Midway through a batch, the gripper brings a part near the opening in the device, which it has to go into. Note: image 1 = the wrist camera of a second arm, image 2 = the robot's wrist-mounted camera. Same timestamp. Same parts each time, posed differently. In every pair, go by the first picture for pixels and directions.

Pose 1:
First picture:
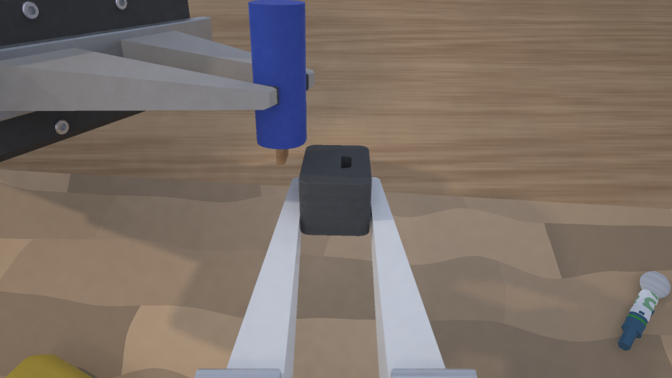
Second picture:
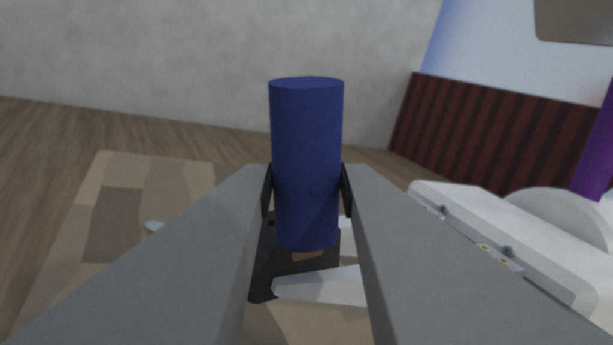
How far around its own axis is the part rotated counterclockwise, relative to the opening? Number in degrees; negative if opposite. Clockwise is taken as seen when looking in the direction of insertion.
-2.5
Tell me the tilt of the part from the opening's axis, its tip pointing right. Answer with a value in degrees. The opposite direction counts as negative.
-0.6
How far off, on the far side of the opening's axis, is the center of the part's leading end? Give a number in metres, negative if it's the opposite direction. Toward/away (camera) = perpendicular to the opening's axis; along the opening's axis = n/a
0.001
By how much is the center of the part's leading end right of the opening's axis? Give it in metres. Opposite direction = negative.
-0.020
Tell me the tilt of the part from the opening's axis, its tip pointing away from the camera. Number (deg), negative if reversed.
0.1
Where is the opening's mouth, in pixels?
(346, 162)
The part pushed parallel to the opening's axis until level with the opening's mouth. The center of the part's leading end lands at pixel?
(283, 161)
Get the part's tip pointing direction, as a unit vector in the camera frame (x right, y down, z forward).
[-0.02, 0.89, 0.45]

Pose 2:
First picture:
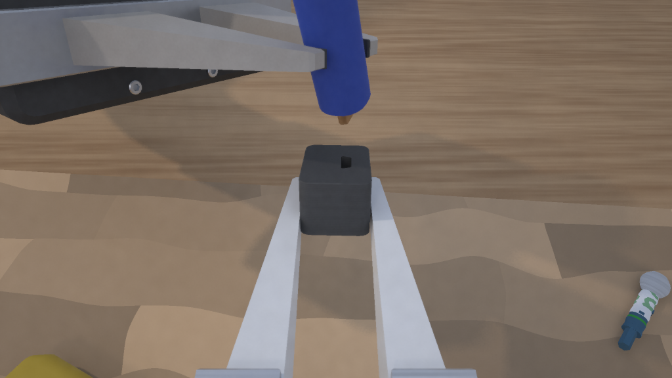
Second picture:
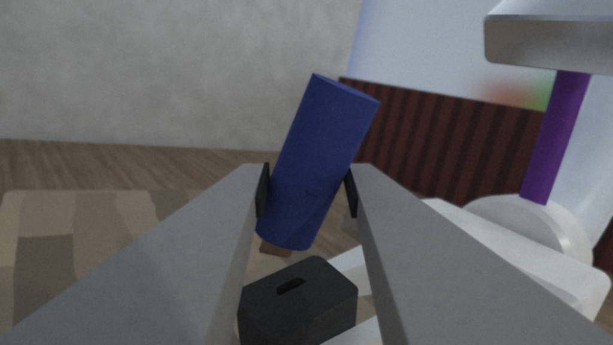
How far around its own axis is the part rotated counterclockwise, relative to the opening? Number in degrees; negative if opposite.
-23.1
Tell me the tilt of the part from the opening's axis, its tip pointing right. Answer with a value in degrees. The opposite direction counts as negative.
9.8
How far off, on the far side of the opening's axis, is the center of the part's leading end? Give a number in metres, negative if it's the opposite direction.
0.005
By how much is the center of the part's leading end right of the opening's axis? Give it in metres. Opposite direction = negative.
0.000
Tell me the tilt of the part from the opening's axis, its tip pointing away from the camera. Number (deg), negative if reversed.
20.8
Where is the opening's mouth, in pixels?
(346, 162)
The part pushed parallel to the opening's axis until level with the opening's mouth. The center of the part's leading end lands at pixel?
(347, 156)
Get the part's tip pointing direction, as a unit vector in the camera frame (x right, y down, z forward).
[0.17, 0.67, 0.72]

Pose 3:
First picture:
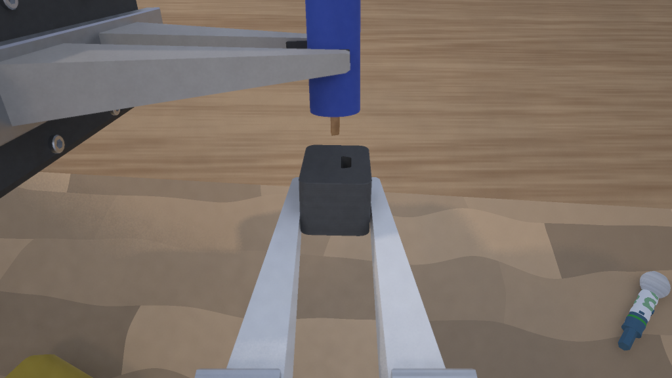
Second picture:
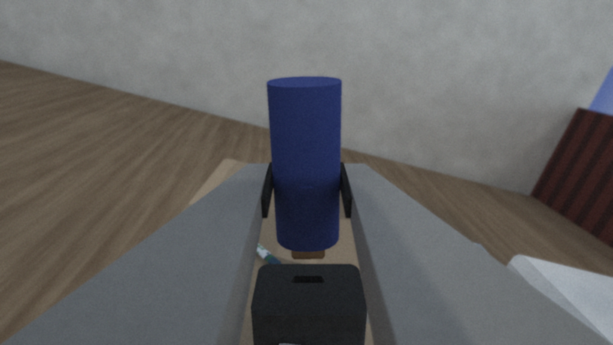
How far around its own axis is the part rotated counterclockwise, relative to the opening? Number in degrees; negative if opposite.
0.0
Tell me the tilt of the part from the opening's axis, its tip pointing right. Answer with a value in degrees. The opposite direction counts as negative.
1.6
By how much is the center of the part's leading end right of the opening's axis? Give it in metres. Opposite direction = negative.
-0.003
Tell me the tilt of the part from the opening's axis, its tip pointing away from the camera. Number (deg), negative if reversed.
-1.3
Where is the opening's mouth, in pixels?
(346, 162)
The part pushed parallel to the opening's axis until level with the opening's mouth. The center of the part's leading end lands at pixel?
(335, 162)
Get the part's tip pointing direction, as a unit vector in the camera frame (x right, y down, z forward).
[0.02, 0.90, 0.43]

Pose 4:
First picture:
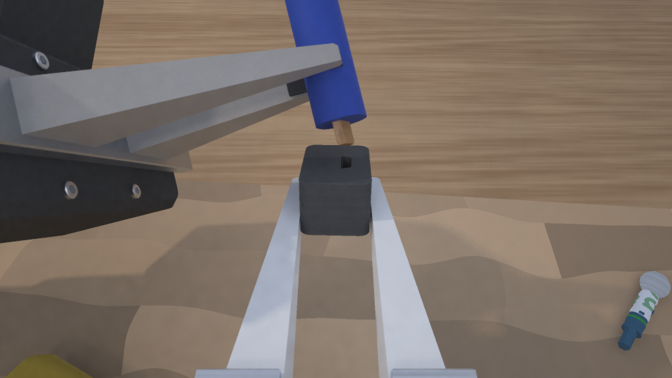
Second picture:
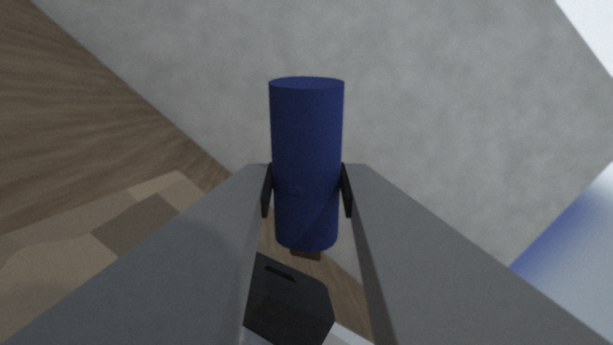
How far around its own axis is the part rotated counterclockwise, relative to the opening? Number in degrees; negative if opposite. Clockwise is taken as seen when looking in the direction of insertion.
-19.6
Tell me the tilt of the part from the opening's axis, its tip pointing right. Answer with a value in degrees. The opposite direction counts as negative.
15.0
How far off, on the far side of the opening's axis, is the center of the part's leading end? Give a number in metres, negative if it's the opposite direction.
-0.004
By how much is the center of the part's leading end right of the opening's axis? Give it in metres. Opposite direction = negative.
0.000
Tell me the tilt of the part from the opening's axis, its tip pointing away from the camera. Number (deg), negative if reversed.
-28.4
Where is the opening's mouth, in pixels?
(346, 162)
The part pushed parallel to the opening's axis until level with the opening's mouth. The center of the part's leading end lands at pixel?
(346, 167)
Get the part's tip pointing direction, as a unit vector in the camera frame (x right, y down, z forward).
[0.24, 0.97, -0.03]

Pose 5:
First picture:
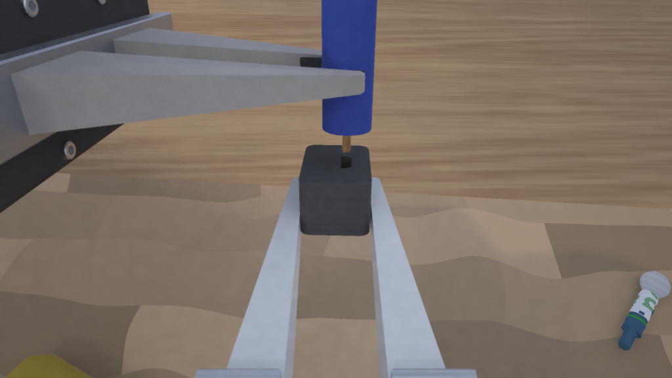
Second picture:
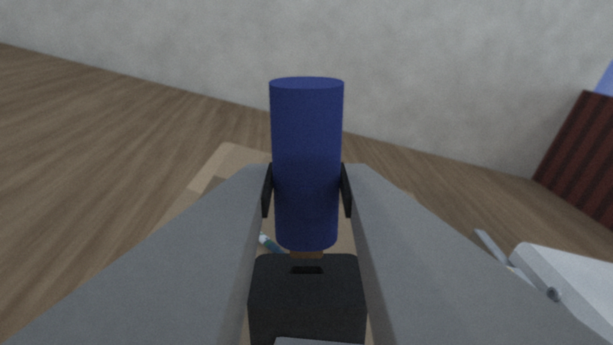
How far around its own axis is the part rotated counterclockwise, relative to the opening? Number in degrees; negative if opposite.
0.0
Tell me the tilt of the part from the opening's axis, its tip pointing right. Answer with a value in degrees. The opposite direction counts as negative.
0.0
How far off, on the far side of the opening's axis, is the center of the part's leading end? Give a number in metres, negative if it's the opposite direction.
0.000
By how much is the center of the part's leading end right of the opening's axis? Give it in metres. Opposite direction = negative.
0.000
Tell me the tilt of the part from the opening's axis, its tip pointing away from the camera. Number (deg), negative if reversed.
0.0
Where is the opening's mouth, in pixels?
(346, 162)
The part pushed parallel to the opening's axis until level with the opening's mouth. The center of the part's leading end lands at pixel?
(346, 162)
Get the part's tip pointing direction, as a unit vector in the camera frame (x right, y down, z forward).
[-0.01, 0.89, 0.45]

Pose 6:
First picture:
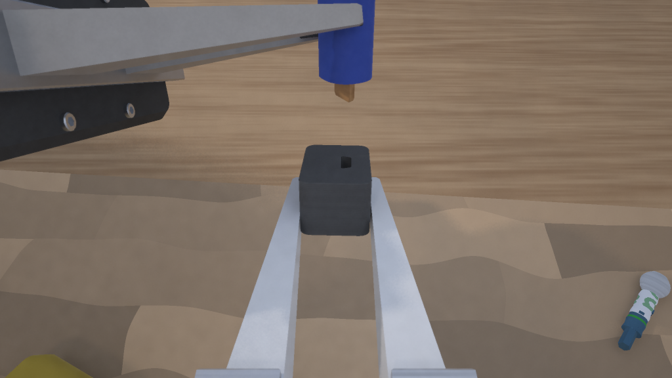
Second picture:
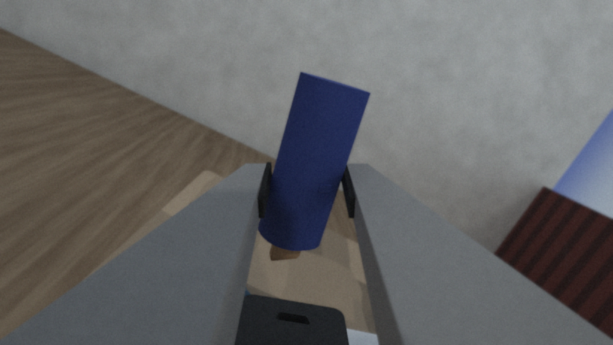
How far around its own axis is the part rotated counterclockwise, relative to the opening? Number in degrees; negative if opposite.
31.9
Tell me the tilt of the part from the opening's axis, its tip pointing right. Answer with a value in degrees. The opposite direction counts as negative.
0.3
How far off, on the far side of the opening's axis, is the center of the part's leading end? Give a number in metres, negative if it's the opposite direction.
0.006
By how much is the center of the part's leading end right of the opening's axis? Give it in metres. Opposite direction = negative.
-0.001
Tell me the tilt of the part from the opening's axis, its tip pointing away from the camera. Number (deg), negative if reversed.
4.2
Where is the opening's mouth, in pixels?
(346, 162)
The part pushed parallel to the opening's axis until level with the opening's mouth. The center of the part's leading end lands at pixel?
(343, 154)
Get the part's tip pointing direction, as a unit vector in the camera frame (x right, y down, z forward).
[0.00, 0.86, 0.51]
